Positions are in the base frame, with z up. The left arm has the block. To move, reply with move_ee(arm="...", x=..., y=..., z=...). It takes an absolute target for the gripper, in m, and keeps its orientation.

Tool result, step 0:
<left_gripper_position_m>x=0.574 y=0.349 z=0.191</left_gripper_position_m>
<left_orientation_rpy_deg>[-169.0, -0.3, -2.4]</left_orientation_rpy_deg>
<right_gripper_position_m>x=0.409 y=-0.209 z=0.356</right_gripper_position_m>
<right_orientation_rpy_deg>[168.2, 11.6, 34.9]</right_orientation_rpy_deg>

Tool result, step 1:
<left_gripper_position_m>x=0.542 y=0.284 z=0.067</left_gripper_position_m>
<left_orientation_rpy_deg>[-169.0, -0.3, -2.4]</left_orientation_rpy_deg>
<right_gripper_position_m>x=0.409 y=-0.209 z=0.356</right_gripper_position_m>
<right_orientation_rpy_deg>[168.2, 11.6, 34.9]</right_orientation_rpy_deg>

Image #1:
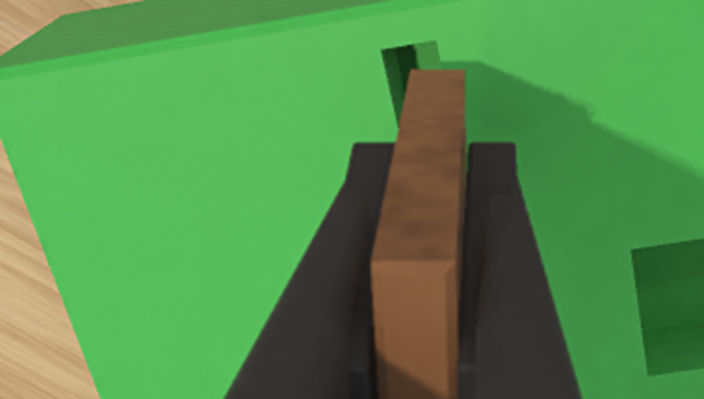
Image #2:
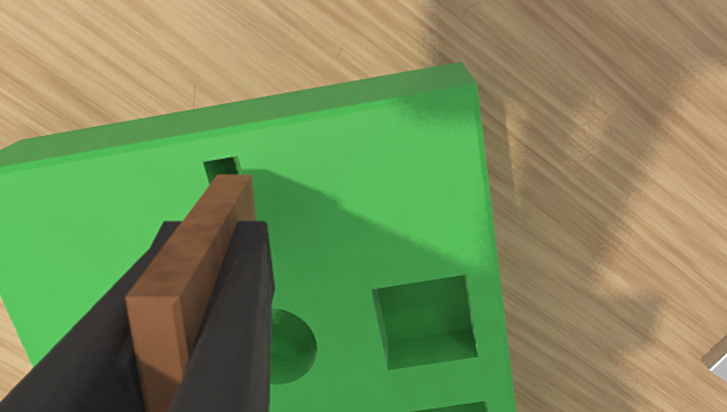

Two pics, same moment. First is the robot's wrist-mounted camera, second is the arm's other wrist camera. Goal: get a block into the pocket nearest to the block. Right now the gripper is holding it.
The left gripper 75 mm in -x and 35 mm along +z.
move_ee(arm="left", x=0.467, y=0.284, z=0.102)
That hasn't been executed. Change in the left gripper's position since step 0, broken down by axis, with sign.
x=-0.032 y=-0.065 z=-0.124
